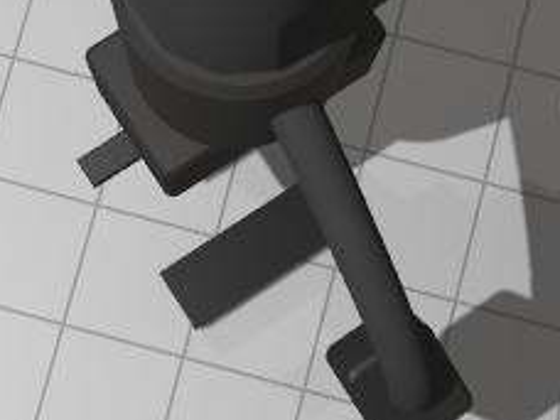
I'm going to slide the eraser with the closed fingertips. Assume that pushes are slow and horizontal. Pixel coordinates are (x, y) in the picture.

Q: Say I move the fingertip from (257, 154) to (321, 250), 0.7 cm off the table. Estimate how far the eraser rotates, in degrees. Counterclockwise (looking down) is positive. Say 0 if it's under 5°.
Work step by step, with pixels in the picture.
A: In the picture, it goes mostly down.
The center of mass is at (246, 256).
The push's line passes right of the center of mass.
Pushing down, right of the center of mass, turns it clockwise.
Answer: -48
